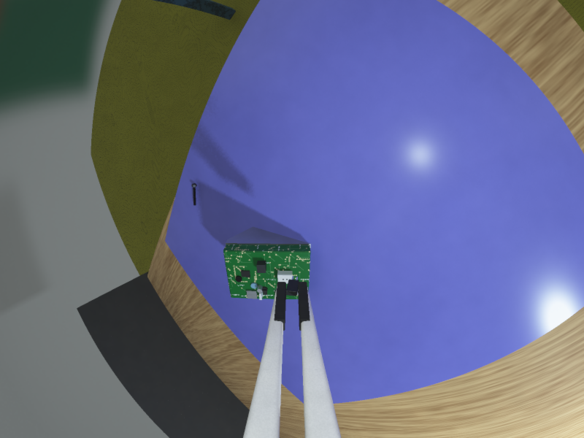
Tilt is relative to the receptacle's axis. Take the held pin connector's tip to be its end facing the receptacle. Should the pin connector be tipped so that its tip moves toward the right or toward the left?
Its tip should move toward the left.

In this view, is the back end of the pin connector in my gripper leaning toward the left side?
Yes

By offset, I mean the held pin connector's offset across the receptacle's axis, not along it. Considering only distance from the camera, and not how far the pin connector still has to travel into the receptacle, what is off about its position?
It is too close to the camera

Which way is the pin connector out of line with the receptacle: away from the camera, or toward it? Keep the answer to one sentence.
It is out of line toward the camera.

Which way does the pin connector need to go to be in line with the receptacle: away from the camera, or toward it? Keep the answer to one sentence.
It needs to go away from the camera.

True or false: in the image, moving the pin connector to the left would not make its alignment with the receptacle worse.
True

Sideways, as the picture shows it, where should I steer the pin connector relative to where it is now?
Further left
